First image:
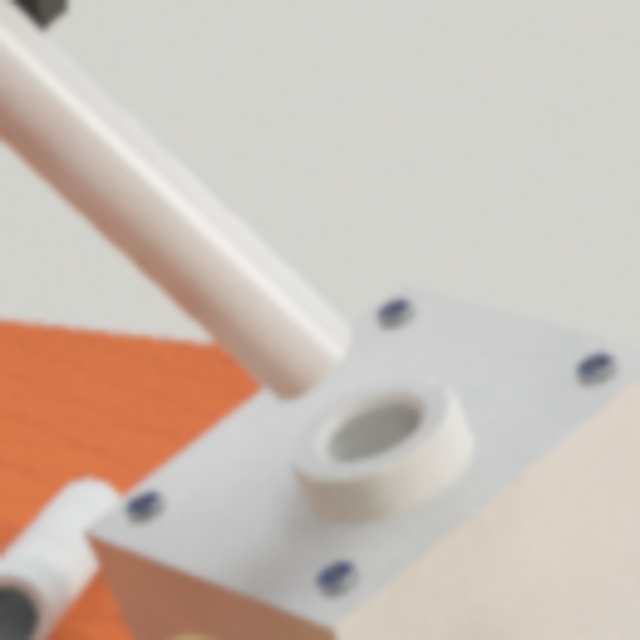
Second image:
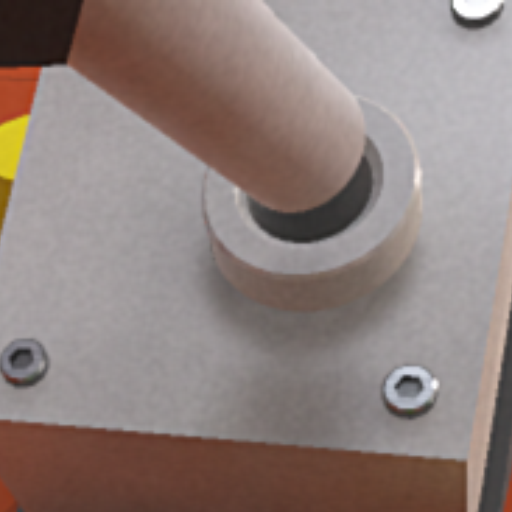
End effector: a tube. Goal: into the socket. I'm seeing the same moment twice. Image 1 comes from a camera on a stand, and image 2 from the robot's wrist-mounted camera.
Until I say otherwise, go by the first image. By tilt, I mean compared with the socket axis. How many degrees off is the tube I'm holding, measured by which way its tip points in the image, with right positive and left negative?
21°
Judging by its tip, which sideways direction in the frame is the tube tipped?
Right
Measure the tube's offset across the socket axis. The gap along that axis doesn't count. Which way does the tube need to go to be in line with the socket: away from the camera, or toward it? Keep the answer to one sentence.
It needs to go away from the camera.
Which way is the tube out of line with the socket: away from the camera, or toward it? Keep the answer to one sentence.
It is out of line toward the camera.
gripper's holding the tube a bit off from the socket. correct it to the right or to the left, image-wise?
to the right
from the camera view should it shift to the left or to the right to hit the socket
to the right
